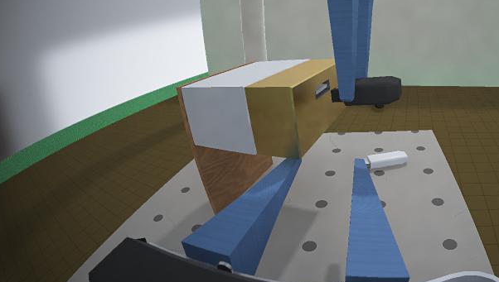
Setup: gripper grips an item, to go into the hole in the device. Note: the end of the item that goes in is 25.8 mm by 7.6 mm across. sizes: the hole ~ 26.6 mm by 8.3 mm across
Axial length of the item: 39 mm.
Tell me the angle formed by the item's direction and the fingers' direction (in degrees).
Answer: 84.4°
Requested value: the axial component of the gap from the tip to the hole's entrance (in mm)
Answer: 13 mm
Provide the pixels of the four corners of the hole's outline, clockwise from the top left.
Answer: (314, 88), (329, 78), (329, 89), (316, 100)
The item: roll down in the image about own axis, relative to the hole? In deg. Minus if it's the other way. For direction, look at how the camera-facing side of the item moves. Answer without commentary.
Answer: -3.8
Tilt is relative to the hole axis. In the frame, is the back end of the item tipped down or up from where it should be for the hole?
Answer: up
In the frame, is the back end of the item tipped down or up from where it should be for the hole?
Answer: up
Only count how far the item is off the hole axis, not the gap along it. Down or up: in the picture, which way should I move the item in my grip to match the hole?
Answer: up
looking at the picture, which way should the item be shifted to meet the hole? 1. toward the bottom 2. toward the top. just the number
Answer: 2
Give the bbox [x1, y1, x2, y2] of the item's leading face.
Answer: [330, 82, 344, 102]
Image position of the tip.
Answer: (337, 92)
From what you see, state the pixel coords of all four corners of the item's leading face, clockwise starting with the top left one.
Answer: (330, 90), (343, 82), (344, 93), (331, 102)
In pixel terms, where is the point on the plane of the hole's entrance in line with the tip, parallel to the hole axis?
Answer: (319, 91)
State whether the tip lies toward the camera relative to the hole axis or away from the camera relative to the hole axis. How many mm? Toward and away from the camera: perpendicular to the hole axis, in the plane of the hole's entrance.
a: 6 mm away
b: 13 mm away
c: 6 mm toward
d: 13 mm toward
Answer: c
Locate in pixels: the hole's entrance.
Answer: (322, 89)
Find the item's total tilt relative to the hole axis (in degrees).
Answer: 3.9°
